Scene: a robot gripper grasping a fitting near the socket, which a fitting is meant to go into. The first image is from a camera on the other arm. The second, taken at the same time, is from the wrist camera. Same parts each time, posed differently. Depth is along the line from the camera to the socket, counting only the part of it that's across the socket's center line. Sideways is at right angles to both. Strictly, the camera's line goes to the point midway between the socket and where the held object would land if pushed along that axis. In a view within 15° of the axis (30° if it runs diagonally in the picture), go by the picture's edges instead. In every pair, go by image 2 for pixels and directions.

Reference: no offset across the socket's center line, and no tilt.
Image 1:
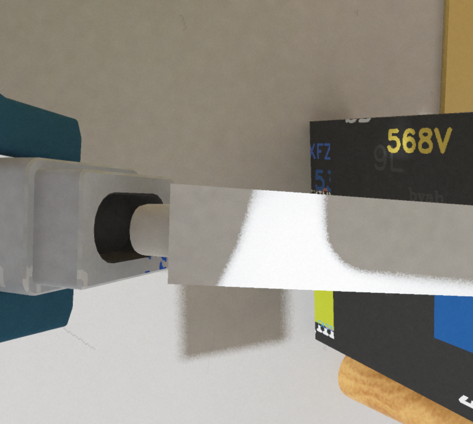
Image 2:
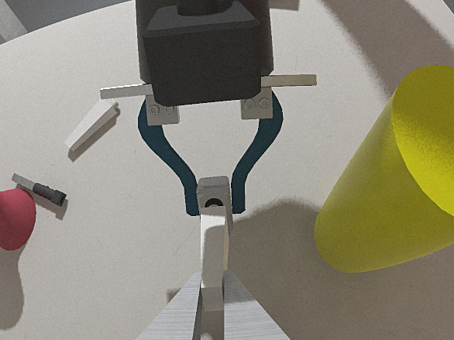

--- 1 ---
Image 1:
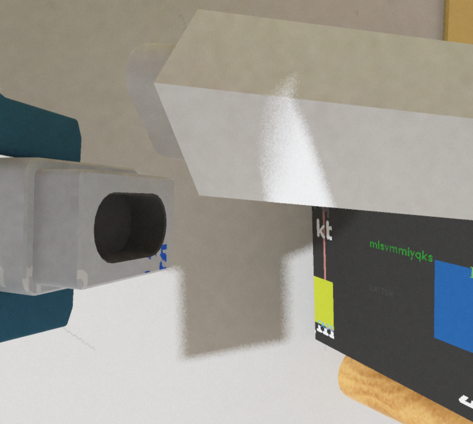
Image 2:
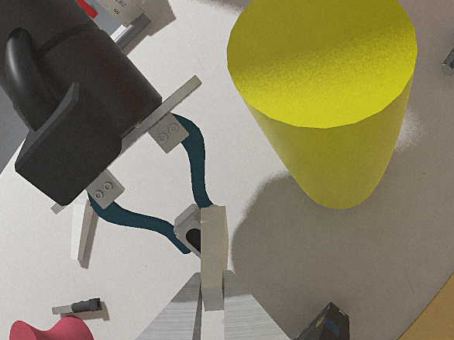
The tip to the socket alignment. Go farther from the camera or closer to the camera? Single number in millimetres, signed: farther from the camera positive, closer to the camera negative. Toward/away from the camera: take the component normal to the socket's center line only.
14.9
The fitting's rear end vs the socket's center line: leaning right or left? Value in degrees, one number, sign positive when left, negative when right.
7.0
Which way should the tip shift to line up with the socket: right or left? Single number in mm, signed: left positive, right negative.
9.8
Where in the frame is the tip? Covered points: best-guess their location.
(215, 218)
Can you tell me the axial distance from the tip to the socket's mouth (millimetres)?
6.7 mm

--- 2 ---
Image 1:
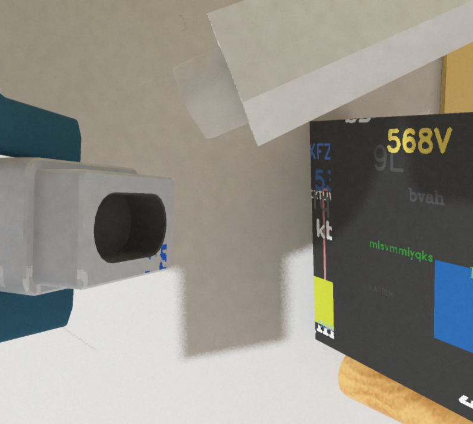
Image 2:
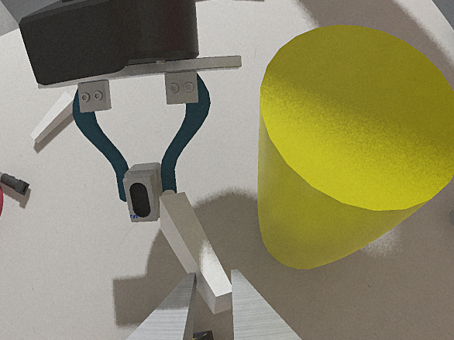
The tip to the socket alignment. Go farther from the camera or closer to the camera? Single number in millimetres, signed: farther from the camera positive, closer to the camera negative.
10.4
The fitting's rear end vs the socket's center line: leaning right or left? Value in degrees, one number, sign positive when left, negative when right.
-28.3
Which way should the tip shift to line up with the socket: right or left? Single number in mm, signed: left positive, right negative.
13.5
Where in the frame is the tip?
(168, 203)
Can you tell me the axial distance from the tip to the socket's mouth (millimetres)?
8.9 mm

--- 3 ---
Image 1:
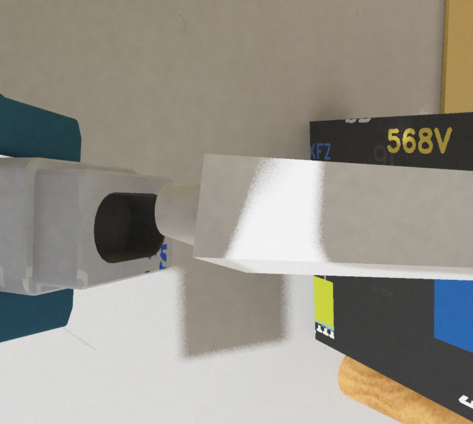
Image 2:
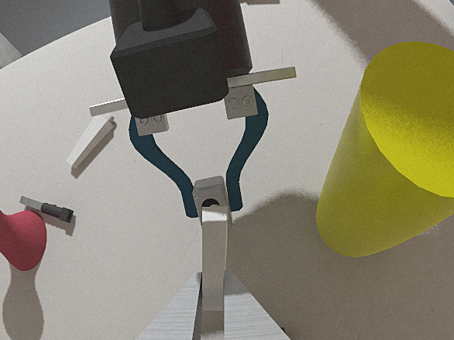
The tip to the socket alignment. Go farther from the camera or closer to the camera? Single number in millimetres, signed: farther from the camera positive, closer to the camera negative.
1.9
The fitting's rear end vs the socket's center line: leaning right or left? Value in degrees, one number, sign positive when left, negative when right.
0.0
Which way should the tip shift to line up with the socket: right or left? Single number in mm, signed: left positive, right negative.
1.3
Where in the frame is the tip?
(215, 218)
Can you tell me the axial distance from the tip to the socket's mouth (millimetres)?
8.6 mm
